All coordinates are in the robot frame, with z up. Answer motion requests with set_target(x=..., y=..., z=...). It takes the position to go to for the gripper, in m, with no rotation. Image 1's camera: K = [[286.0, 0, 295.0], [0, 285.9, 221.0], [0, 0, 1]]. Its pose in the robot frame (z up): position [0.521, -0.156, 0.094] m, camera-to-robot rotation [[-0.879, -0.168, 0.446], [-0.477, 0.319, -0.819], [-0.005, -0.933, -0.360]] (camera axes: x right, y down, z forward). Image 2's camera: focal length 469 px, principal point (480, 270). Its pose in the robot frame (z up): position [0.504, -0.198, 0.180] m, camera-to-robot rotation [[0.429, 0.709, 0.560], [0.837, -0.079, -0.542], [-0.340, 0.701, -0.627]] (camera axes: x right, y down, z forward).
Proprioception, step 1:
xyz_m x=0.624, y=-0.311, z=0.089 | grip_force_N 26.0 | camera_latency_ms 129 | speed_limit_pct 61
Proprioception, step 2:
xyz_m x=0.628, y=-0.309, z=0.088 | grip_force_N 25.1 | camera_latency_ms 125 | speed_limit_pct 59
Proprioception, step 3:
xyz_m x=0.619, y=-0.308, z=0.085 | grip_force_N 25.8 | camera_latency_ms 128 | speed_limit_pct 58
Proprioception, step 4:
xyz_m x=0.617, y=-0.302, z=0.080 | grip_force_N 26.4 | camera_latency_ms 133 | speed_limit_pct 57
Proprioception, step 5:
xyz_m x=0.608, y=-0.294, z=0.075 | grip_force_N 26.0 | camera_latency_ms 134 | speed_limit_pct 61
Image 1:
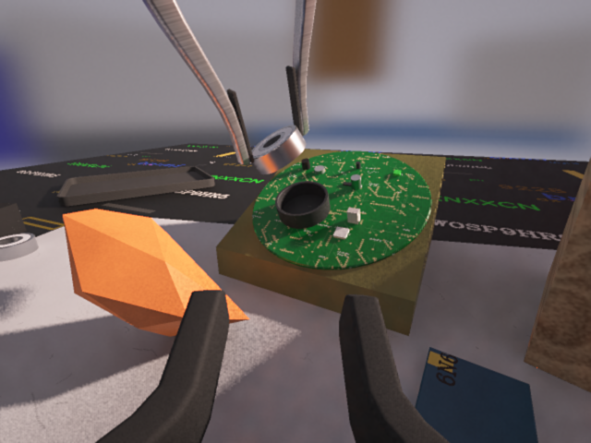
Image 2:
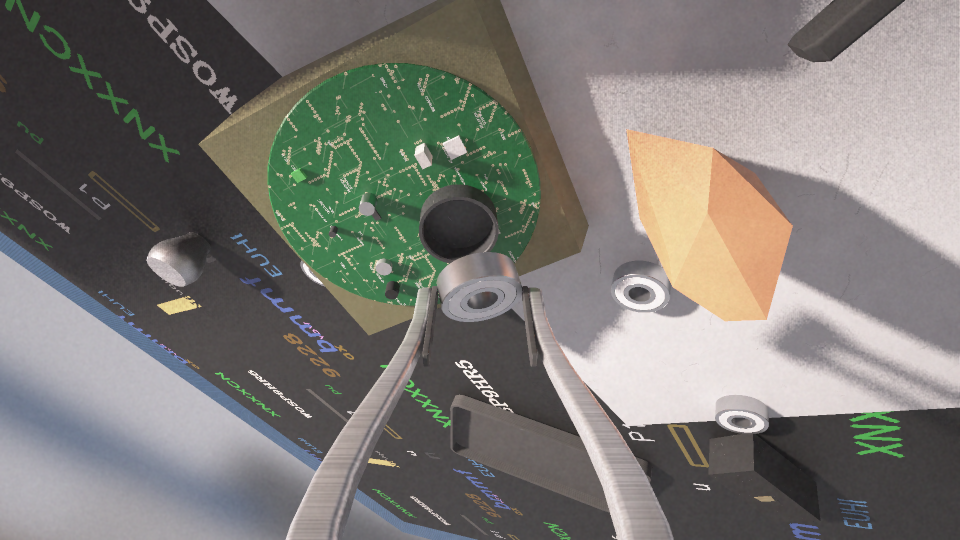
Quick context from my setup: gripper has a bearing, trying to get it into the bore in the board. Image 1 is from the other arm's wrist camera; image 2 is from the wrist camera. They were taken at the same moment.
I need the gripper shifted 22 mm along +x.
set_target(x=0.630, y=-0.294, z=0.075)

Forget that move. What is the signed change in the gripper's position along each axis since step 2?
x=-0.020, y=0.015, z=-0.013

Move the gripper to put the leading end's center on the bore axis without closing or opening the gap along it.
set_target(x=0.606, y=-0.300, z=0.078)
